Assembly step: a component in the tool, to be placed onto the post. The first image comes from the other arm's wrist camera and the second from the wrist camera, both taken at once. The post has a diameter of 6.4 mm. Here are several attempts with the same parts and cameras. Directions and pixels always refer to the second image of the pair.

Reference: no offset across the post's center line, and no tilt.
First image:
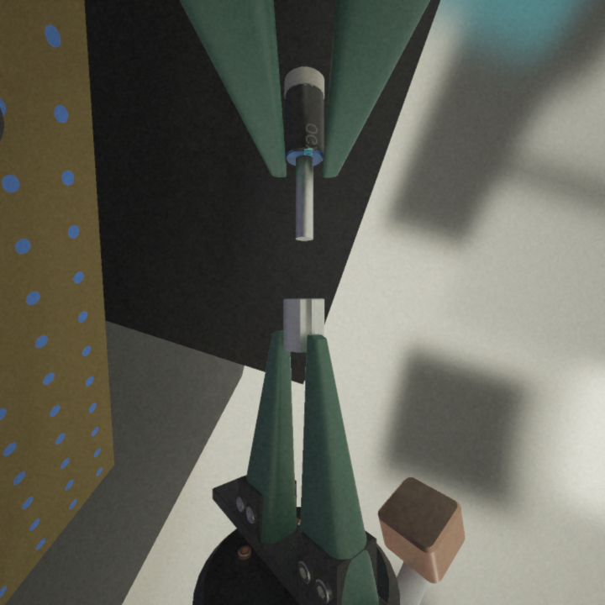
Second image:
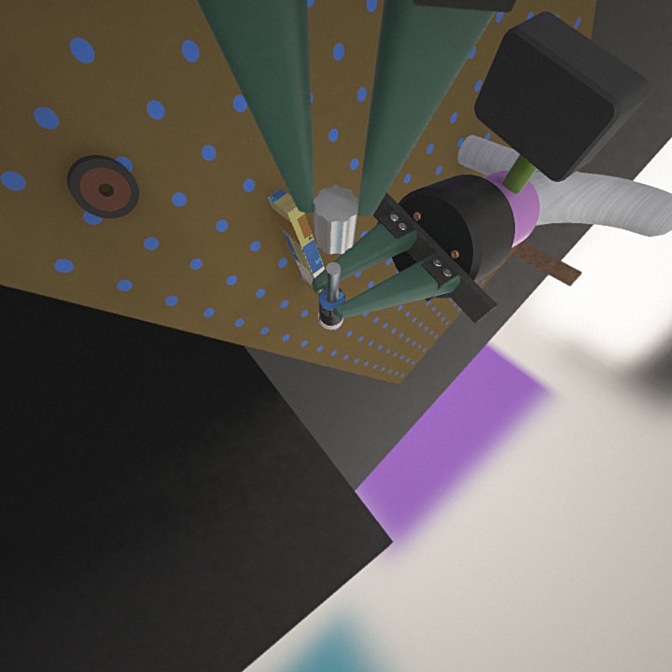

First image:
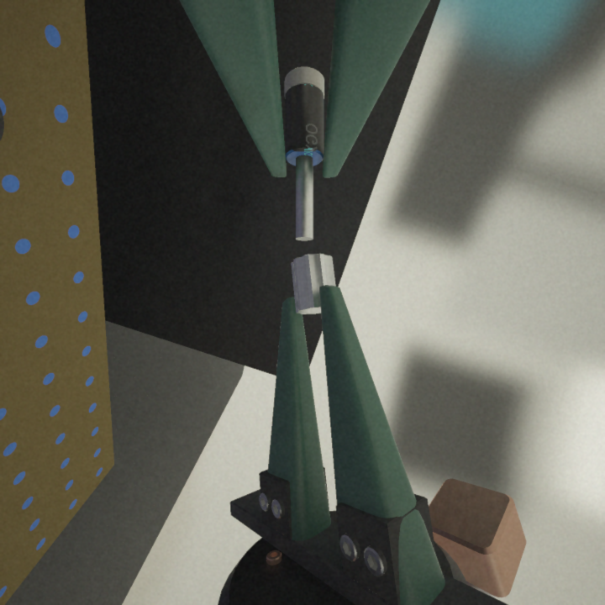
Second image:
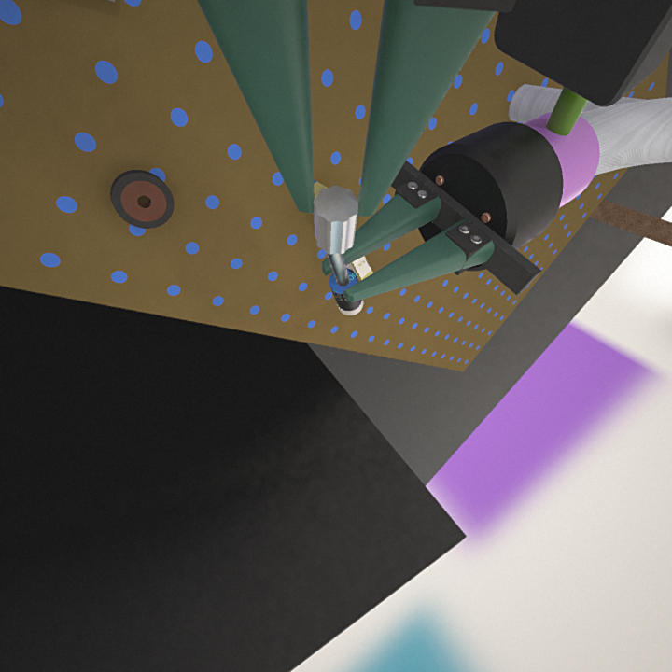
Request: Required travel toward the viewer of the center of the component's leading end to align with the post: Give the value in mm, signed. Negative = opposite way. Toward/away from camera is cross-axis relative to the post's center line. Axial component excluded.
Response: -2.2
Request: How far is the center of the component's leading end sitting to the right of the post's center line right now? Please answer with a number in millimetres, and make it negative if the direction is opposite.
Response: +2.0
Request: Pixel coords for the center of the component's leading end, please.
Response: (334, 238)

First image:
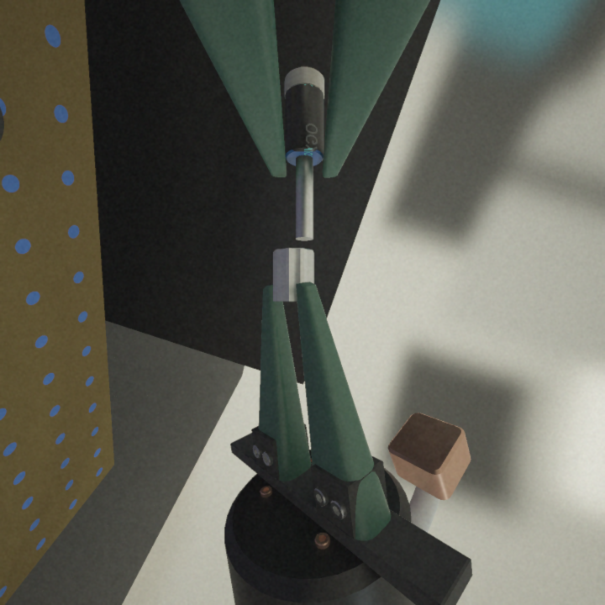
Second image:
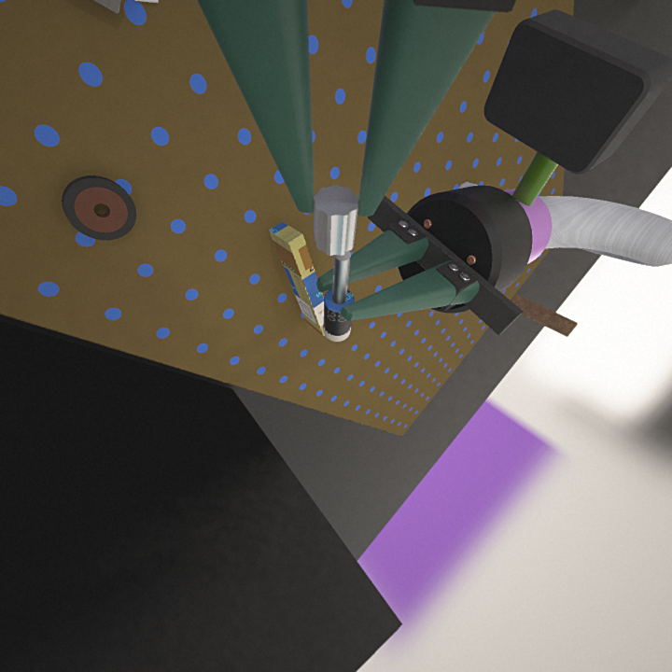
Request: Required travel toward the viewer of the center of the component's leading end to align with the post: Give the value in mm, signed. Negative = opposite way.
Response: +2.2
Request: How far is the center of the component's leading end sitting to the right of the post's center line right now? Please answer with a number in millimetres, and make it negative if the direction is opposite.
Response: -3.4
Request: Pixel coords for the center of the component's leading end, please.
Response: (334, 241)
